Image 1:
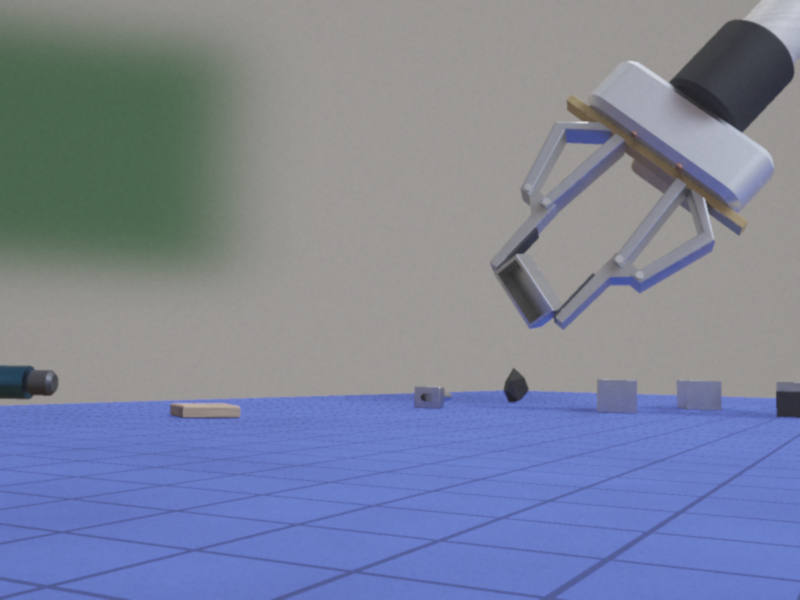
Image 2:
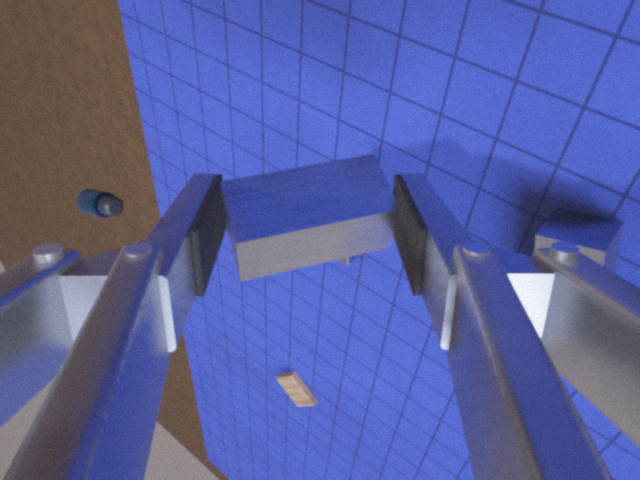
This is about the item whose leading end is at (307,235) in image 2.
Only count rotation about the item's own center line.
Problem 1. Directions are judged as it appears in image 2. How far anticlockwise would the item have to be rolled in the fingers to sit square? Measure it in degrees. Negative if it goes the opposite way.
-16
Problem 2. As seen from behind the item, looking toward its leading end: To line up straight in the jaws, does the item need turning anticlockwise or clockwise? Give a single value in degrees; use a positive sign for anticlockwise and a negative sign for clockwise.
-16
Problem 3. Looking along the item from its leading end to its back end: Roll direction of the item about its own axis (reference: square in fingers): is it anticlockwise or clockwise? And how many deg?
16 degrees clockwise
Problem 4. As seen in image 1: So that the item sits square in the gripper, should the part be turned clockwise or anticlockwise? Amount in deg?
16 degrees anticlockwise
